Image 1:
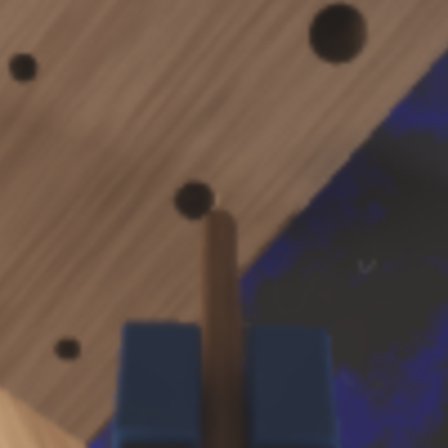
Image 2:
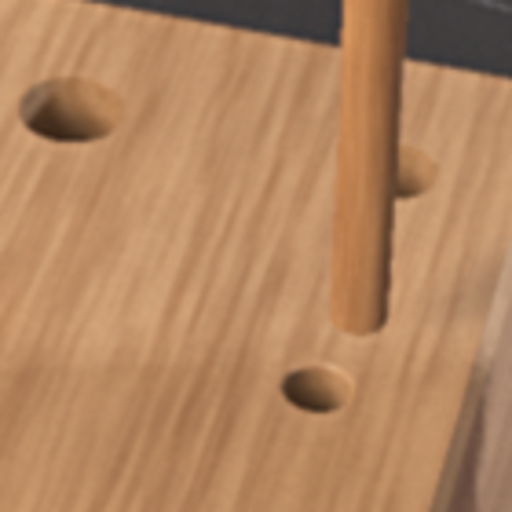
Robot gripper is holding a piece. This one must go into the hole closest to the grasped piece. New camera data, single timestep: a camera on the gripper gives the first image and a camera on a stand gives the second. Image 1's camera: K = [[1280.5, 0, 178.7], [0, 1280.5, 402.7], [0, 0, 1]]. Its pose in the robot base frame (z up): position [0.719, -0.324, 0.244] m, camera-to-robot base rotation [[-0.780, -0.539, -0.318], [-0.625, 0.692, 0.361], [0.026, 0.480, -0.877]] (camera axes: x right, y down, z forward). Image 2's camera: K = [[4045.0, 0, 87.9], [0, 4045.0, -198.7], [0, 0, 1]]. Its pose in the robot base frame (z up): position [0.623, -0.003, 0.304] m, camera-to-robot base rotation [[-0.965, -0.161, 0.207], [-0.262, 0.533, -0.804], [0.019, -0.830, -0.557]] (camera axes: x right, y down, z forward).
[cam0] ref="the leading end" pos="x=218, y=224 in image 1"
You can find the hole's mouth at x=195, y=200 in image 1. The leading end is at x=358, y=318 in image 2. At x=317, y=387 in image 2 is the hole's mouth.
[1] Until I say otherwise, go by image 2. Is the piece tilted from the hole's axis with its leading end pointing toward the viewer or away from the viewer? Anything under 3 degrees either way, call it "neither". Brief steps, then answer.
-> Leading end at x=358, y=318
30 mm back along its center line: x=372, y=67
If it were straight, that would be at x=378, y=53
The difference has a component of 14.2 px toward the viewer
At about 7.09 px/mm, that's 14.2 / 7.09 = 2.0 mm
Its tail end leans asin(2.0 / 30) = 4° that way, so its leading end points away from the viewer
Answer: Away
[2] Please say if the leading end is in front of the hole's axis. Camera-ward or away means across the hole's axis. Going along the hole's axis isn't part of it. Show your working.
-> Image 2: leading end at x=358, y=318, hole at x=317, y=387
Image 1: leading end at x=218, y=224, hole at x=195, y=200
Let g be the gap along the axis, d the offset away from image 2's camera, and s the offset to the right in image 2
s ≈ 3.3 mm
In image 2 it looks 6.4 mm out along the axis: 0.74 g + 0.67 d = 6.4
In image 1 it looks 3.9 mm out along the axis: 0.34 g - 0.77 d + 0.55 s = 3.9
Solving: g = 7.9 mm, d = 0.8 mm
Answer: No
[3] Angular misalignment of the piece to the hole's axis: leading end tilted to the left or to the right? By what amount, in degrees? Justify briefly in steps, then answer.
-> Leading end at x=358, y=318
30 mm back along its center line: x=372, y=67
If it were straight, that would be at x=378, y=53
The difference has a component of 5.0 px to the left
At about 11.72 px/mm, that's 5.0 / 11.72 = 0.4 mm
Its tail end leans asin(0.4 / 30) = 1° that way, so its leading end points to the right
Answer: Right, 1 degree
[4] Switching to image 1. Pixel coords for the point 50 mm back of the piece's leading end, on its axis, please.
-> x=221, y=400
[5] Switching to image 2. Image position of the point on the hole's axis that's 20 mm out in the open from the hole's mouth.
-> x=329, y=217
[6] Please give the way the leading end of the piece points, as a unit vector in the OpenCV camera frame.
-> [0.00, 0.79, 0.61]
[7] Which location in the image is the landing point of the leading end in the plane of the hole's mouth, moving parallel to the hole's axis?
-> x=353, y=384
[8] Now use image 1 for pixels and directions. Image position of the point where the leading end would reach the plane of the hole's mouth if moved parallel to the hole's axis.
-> x=215, y=206
